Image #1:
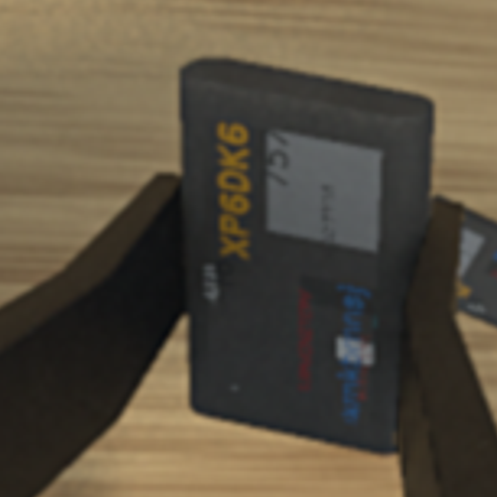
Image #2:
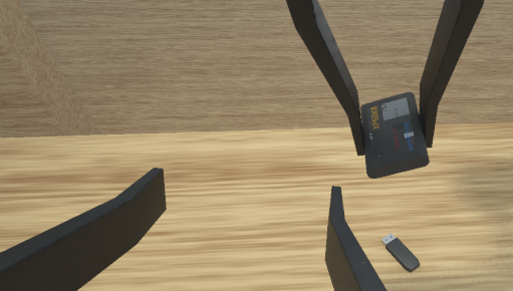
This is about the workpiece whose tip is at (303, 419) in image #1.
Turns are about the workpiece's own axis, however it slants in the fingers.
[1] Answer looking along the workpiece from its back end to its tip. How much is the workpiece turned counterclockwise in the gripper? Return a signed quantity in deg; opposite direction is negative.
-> -12
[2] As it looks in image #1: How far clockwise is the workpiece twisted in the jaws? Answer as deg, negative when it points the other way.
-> 12
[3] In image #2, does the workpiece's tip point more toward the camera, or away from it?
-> Toward
